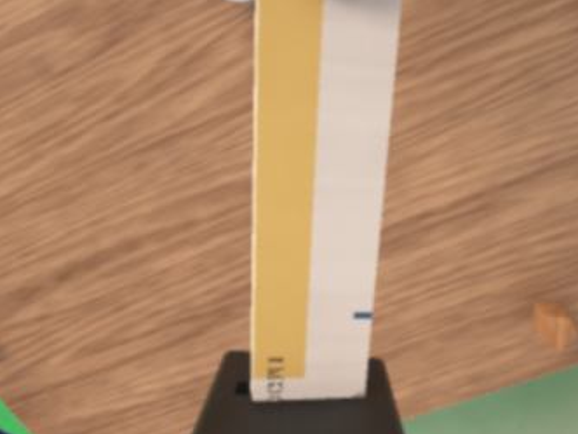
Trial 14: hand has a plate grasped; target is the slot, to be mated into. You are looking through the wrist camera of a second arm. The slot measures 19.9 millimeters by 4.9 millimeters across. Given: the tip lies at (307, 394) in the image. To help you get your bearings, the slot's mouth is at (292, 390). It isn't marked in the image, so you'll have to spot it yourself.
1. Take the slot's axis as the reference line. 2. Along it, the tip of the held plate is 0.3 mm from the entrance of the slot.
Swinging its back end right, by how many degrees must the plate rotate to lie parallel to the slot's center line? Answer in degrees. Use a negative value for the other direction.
0
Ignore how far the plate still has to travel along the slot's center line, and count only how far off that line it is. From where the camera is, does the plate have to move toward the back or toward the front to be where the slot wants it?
back
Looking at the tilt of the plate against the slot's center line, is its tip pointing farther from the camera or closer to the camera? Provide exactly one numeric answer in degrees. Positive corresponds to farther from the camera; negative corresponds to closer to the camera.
-3
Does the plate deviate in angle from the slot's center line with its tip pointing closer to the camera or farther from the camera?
closer
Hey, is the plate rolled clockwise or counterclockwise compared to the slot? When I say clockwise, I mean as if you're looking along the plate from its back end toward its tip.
counterclockwise
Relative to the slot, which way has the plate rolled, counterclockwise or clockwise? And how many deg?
counterclockwise, 11 deg
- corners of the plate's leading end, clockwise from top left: (251, 391), (357, 387), (364, 397), (253, 401)
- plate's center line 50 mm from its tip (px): (325, 68)
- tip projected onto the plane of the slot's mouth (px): (307, 396)
